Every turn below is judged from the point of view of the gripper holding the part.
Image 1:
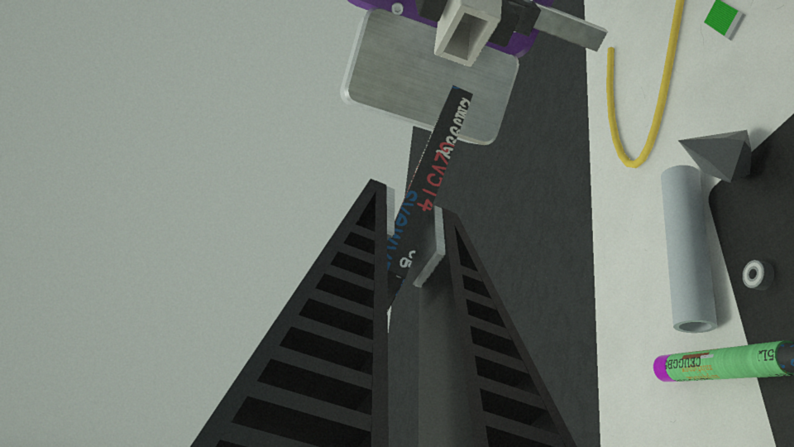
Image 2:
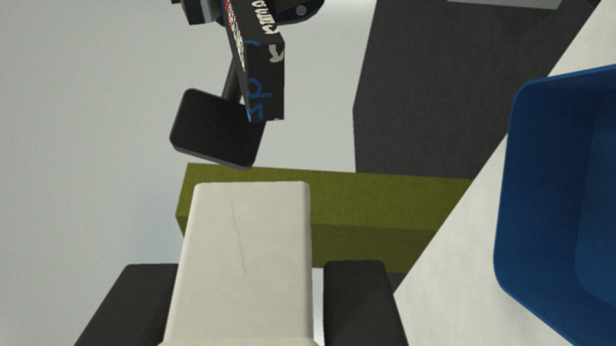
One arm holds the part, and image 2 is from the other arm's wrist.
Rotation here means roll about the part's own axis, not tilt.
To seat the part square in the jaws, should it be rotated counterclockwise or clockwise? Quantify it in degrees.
Clockwise, 9 degrees
